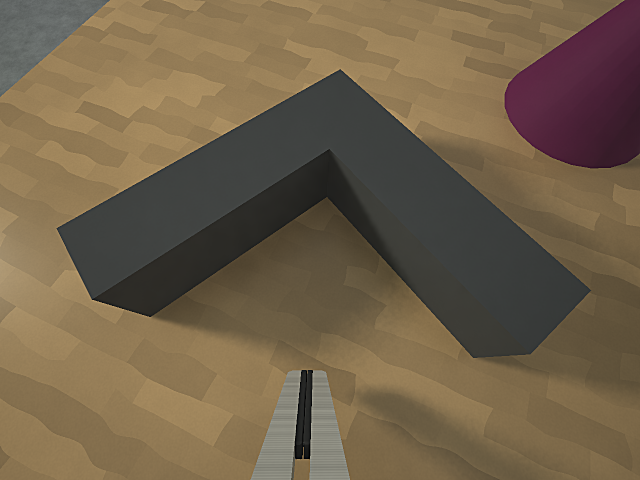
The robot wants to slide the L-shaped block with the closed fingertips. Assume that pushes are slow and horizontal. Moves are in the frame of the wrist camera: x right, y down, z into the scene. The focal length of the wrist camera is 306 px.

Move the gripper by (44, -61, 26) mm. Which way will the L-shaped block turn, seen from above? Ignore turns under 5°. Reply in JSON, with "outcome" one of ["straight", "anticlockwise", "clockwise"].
{"outcome": "anticlockwise"}
